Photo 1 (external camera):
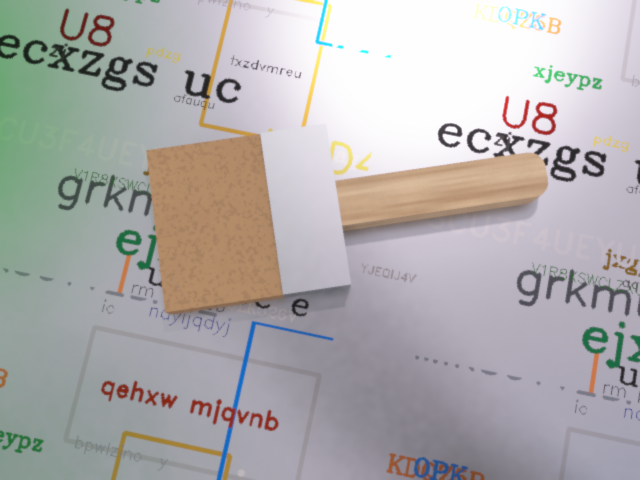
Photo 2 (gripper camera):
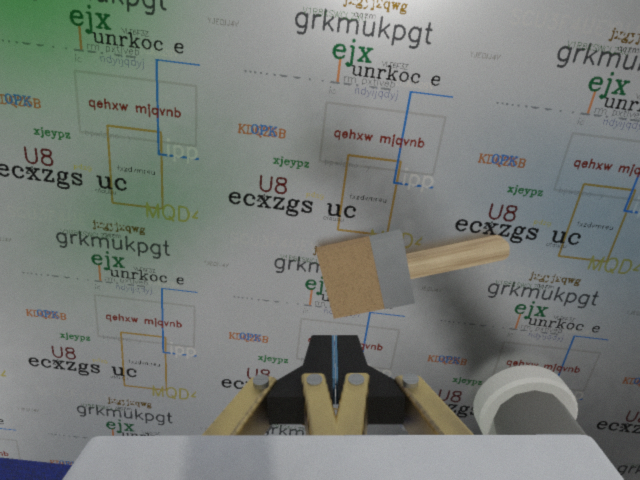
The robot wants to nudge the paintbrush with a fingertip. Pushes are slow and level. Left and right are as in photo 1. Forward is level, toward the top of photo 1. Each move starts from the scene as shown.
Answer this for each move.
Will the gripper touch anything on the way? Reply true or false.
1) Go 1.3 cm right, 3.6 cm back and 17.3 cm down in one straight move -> false
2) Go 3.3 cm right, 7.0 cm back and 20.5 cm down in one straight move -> true
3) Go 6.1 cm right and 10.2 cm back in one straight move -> false
